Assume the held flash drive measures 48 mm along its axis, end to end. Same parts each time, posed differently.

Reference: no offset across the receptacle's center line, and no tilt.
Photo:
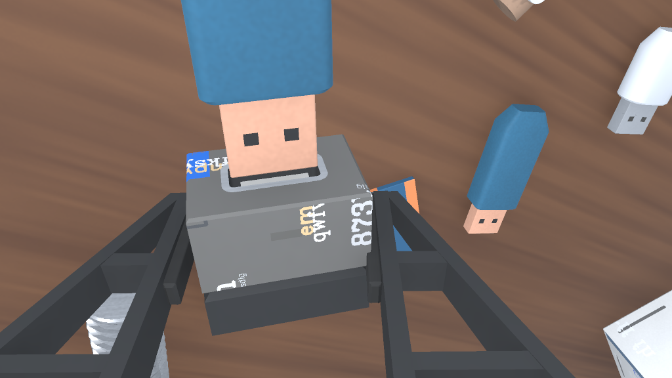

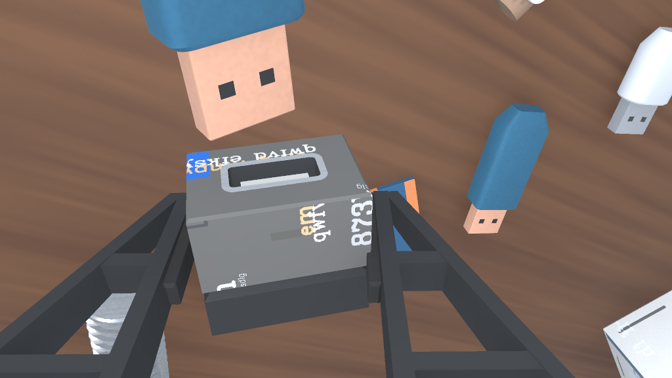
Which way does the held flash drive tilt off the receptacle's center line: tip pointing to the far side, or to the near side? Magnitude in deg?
0 degrees
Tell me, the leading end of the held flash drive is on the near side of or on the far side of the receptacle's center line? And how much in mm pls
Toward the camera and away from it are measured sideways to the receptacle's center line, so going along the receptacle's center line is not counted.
2 mm to the near side
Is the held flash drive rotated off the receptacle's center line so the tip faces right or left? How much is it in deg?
3 degrees right
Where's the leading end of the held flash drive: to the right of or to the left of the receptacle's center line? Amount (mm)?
3 mm left

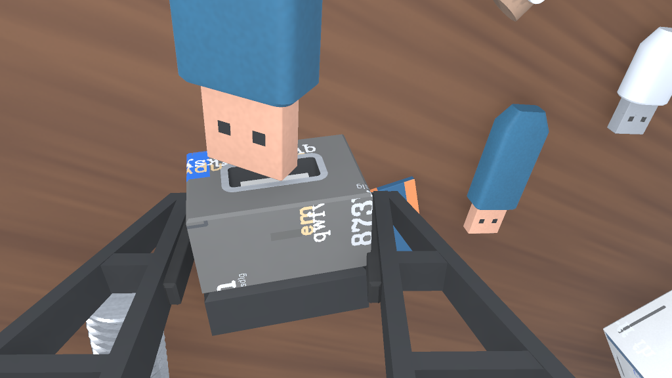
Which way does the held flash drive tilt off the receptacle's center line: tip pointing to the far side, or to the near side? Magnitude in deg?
1 degree to the far side
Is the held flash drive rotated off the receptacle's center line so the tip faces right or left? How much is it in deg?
4 degrees left
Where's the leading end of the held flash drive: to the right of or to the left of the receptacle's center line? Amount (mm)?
3 mm left

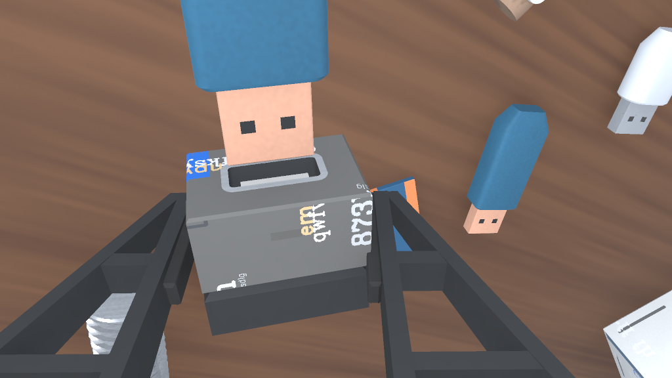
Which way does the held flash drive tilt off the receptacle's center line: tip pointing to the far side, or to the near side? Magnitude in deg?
0 degrees
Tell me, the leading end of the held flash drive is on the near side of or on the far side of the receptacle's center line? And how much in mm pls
2 mm to the far side
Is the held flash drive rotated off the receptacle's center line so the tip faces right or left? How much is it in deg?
0 degrees
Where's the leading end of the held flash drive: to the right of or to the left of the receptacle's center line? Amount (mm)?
0 mm

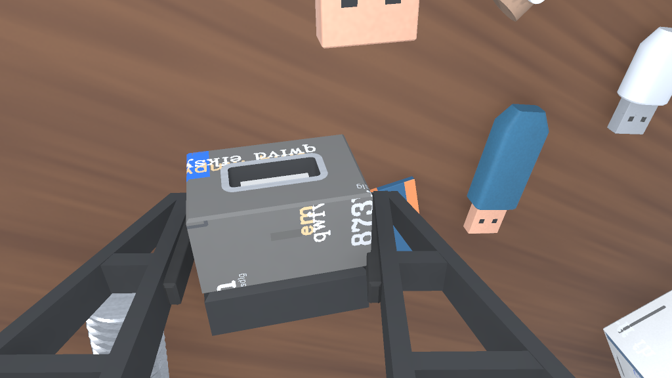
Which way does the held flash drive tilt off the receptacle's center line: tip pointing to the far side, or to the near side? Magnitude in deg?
0 degrees
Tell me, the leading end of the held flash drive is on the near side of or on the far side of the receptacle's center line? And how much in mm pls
3 mm to the far side
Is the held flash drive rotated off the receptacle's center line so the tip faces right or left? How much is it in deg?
0 degrees
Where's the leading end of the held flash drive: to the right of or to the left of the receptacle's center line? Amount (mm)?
13 mm right

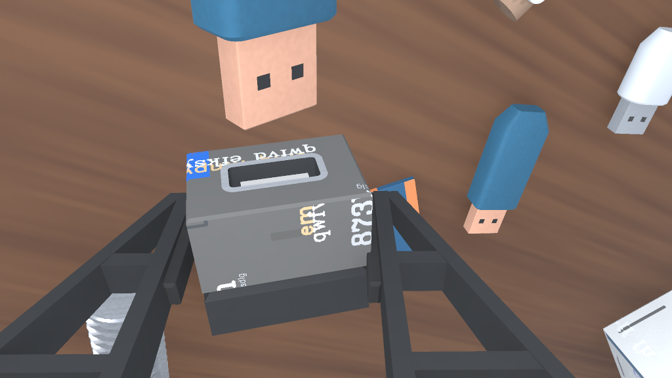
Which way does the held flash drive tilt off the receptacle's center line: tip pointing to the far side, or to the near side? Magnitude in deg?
2 degrees to the near side
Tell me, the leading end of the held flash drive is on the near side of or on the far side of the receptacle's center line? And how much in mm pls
1 mm to the far side
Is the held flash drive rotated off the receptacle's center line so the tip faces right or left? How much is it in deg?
2 degrees left
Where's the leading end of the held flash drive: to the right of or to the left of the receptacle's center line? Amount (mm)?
1 mm right

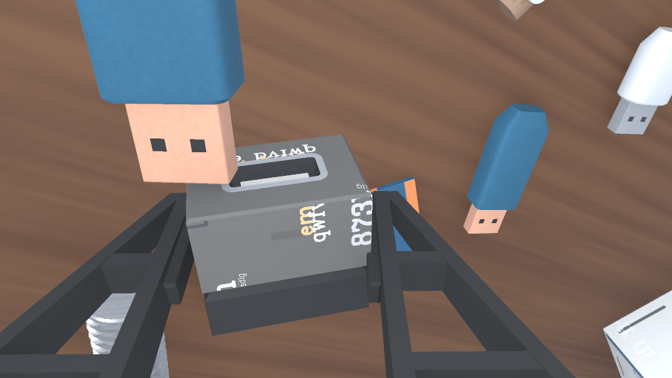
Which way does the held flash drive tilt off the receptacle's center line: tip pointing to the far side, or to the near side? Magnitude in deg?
6 degrees to the near side
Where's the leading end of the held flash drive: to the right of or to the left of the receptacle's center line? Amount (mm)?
11 mm left
